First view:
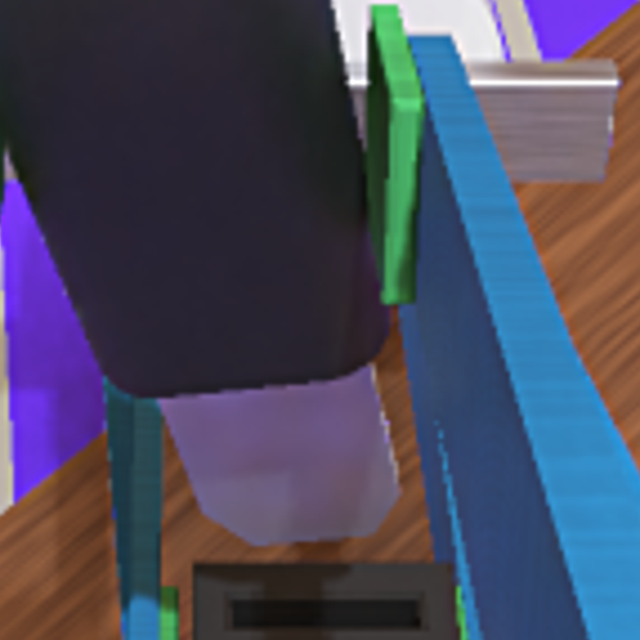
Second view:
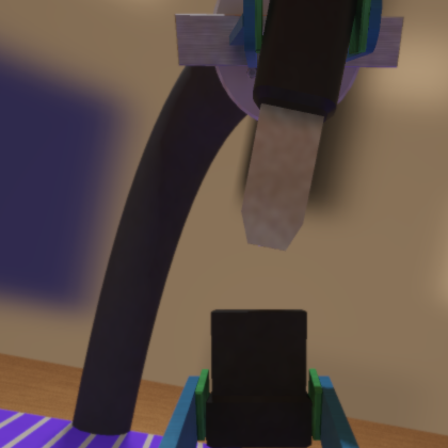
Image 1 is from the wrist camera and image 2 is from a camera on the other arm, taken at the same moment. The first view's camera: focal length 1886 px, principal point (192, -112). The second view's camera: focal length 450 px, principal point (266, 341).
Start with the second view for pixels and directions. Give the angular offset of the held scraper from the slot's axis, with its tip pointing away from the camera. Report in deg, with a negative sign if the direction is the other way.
-1.5

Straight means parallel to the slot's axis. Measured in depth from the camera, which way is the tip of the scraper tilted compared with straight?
Toward the camera

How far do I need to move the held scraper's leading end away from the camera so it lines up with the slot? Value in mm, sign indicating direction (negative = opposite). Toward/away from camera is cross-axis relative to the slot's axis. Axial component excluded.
-1.3

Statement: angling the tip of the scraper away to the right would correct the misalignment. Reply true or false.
true

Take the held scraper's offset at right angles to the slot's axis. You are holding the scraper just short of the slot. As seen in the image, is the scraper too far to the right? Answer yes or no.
Yes

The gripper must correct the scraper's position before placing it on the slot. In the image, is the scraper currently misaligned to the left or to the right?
To the right
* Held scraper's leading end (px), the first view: (313, 536)
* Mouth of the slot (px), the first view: (325, 610)
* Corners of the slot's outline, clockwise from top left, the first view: (231, 597), (418, 596), (421, 624), (232, 624)
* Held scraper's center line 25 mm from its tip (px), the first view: (269, 396)
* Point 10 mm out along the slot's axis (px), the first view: (331, 561)
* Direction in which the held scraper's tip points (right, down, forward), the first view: [0.19, 0.69, 0.70]
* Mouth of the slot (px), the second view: (259, 310)
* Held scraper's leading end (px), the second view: (266, 247)
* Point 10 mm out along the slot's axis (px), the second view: (259, 274)
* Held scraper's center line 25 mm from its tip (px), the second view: (284, 156)
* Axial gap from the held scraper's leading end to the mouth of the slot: 17.5 mm
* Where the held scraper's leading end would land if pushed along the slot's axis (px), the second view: (266, 310)
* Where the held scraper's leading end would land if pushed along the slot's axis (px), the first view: (304, 623)

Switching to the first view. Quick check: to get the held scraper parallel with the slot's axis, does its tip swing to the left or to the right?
Left

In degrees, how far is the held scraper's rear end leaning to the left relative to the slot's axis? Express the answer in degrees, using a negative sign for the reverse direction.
+10.6
